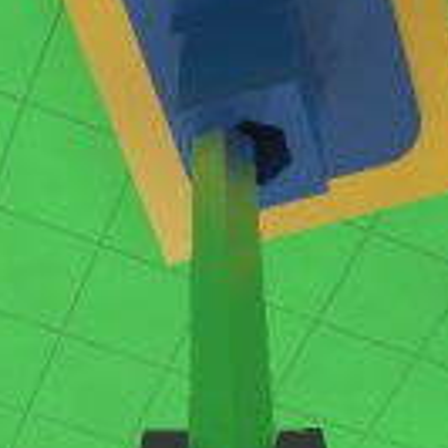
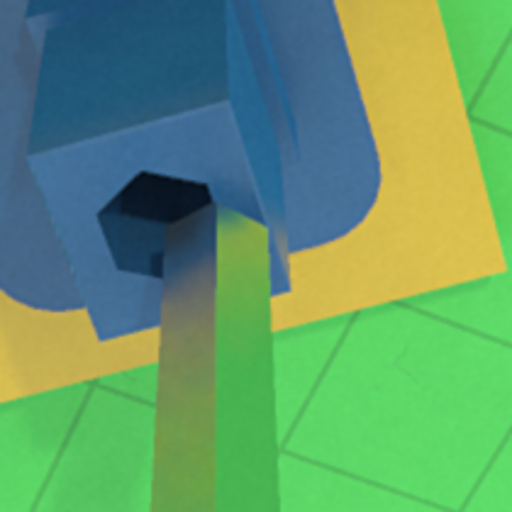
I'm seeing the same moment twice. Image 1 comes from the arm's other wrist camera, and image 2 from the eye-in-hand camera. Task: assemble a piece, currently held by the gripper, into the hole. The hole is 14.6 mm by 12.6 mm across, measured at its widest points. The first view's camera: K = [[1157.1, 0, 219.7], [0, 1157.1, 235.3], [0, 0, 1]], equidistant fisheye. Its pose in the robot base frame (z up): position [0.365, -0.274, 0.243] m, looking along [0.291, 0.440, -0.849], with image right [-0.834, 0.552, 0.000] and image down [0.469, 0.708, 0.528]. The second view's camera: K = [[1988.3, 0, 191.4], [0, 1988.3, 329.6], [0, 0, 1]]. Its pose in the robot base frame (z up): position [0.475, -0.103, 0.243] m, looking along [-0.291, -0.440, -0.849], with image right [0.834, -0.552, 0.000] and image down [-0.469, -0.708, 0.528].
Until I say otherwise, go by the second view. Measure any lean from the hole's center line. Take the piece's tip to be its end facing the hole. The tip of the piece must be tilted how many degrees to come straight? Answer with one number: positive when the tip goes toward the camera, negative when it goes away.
+2°
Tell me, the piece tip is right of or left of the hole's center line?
Right
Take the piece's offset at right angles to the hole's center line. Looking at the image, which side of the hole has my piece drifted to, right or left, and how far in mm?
Right, 5.9 mm
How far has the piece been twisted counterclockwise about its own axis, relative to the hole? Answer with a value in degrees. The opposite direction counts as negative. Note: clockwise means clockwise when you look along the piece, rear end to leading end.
-17
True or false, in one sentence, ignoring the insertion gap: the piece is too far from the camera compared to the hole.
True, it is too far from the camera.
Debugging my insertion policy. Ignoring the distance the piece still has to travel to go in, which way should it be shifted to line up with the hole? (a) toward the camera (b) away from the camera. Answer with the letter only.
a
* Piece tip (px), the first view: [222, 154]
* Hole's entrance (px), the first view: [254, 153]
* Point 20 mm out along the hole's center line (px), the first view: [258, 208]
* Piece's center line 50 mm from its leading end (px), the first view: [228, 328]
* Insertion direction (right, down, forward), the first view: [0.00, -0.53, 0.85]
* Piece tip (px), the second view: [216, 253]
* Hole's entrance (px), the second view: [161, 227]
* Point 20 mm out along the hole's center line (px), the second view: [159, 324]
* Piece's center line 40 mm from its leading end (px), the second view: [215, 458]
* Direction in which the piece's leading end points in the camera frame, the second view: [0.01, -0.49, 0.87]
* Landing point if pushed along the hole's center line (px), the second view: [216, 239]
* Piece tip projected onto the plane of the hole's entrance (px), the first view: [222, 146]
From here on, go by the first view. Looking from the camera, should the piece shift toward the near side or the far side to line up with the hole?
Far side
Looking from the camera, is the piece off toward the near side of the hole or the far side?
Near side
